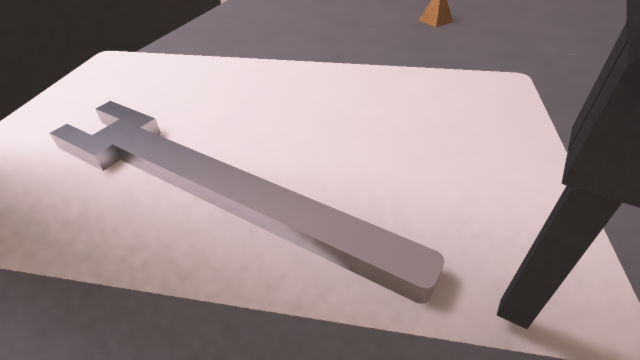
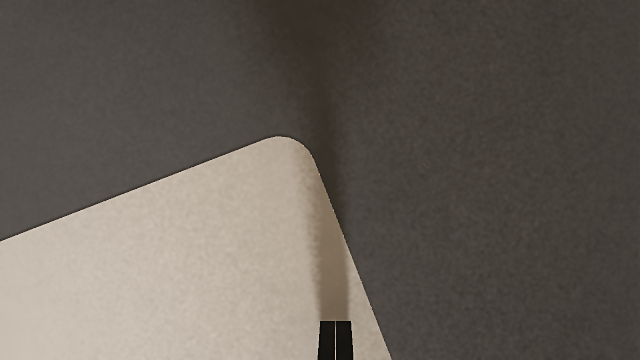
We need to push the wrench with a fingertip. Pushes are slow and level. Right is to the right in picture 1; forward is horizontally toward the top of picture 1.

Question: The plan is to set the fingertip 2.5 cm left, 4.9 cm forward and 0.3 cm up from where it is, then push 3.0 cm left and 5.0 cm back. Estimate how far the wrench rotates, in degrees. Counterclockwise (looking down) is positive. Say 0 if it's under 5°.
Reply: -13
